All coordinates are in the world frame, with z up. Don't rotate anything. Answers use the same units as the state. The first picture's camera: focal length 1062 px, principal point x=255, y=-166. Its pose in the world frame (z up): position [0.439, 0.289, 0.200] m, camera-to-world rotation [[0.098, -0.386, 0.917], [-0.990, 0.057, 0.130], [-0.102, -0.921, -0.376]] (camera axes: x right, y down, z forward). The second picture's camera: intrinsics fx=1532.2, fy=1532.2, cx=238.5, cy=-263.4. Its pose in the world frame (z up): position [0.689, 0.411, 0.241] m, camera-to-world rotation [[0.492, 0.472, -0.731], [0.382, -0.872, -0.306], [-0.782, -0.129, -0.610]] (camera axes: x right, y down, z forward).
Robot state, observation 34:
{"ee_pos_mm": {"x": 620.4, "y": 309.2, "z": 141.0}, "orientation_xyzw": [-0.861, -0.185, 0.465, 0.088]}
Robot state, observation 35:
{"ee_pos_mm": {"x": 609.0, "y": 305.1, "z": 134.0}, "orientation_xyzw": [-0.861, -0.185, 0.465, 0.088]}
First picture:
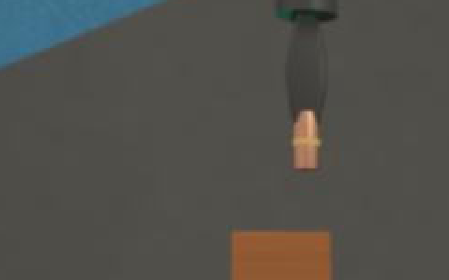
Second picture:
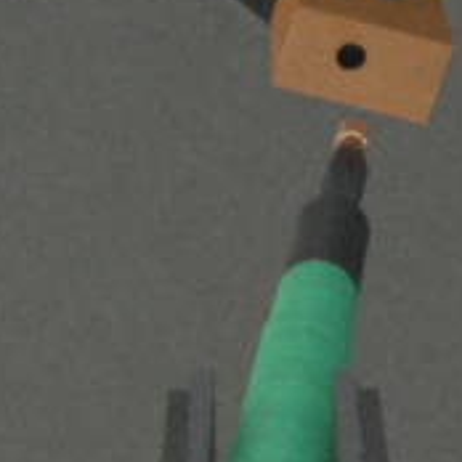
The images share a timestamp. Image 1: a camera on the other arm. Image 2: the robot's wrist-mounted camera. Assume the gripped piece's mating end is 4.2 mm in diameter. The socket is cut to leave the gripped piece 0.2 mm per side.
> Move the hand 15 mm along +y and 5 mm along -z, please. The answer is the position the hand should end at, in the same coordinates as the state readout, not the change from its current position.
{"x": 609.0, "y": 320.1, "z": 129.0}
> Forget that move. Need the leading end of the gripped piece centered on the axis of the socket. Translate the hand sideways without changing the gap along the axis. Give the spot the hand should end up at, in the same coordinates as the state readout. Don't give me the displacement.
{"x": 607.9, "y": 309.7, "z": 135.5}
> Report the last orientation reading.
[-0.861, -0.185, 0.465, 0.088]
